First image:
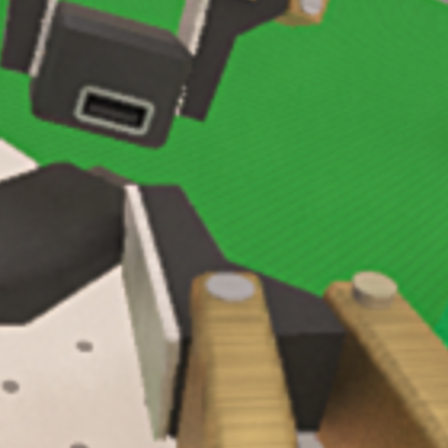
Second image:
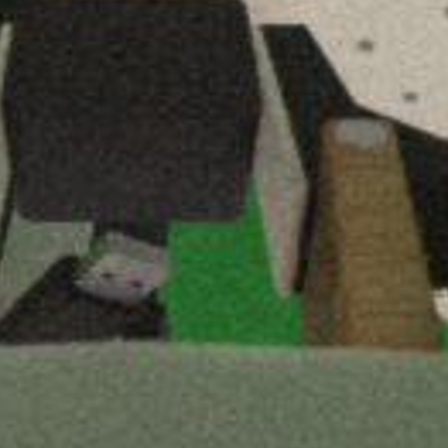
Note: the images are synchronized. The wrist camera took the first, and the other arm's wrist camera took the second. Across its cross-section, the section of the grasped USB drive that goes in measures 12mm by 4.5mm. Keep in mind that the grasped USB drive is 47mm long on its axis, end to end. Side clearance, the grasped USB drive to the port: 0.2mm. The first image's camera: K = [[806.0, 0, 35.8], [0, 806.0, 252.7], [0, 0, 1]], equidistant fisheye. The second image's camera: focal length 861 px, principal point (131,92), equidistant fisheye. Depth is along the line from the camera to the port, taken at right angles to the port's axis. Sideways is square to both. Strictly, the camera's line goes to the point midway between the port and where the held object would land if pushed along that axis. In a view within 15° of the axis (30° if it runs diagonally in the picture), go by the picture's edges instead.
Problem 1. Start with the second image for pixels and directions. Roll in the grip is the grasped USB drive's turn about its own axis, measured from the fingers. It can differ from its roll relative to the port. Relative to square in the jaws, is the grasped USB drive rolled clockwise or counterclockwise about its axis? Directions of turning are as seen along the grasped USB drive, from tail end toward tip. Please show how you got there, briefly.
Across its tip, its midline runs from (109,240) to (172,262)
Square in the fingers, that would run from (110,231) to (170,271)
So it's rolled about 19° clockwise
=> Clockwise

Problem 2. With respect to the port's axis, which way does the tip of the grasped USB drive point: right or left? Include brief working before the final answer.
Tip at (141,251)
30 mm back along its center line: (53,331)
If it were straight, that would be at (139,343)
The difference has a component of 85.2 px left
At about 5.36 px/mm, that's 85.2 / 5.36 = 15.9 mm
Its tail end leans asin(15.9 / 30) = 32° that way, so its tip points right
=> Right

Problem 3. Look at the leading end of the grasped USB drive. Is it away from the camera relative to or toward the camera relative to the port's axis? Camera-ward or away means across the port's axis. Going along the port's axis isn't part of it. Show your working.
The second image: tip at (141,251), port at (144,139)
The first image: tip at (127,193), port at (114,110)
Let g be the gap along the axis, d the offset away from the second image's camera, and s the offset to the right in the second image
s ≈ -0.2 mm
In the second image it looks 18.0 mm out along the axis: 0.68 g - 0.73 d = 18.0
In the first image it looks 12.6 mm out along the axis: 0.3 g + 0.77 d + 0.56 s = 12.6
Solving: g = 31.2 mm, d = 4.4 mm
=> Away
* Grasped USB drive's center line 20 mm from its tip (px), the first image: (67,221)
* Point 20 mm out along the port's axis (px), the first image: (127,144)
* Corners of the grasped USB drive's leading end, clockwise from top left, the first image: (98,163), (165,196), (155,222), (90,189)
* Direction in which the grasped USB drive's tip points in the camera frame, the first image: [0.50, -0.25, 0.83]
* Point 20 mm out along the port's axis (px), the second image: (142,232)
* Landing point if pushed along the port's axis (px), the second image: (143,116)
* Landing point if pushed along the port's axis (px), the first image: (107,131)
